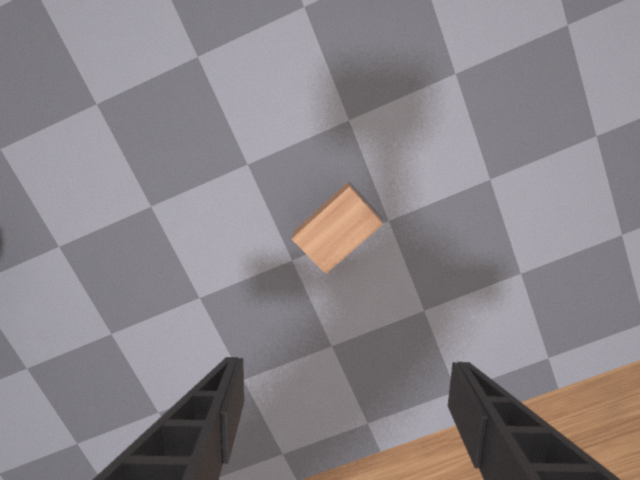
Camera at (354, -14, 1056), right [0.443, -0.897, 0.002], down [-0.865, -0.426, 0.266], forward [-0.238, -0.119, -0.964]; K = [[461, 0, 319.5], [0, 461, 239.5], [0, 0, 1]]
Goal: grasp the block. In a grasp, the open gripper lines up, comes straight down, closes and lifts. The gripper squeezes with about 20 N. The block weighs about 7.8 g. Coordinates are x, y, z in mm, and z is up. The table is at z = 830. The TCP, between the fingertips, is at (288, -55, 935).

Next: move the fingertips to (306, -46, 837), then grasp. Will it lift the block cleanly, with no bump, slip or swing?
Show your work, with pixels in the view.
Open fingertips: (273, 231) and (397, 234)
Their height above the table: 7 mm
Way in: clear.
The fingers overlap it by 8 mm from their tips.
Width at the pads: 42 mm
Once gripped, the pads press on it head-on.
Weight: about 7.8 g
Center of mass: (336, 227), 3 mm horizontally from the middle of where it's gripped
The pads can hold that.
Answer: Yes.

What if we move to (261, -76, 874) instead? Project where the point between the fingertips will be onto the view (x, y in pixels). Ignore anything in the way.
(353, 372)

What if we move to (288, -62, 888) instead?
(356, 322)

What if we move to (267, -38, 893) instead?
(276, 348)

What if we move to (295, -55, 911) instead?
(352, 326)

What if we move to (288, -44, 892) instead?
(314, 307)

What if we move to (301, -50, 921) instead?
(347, 320)
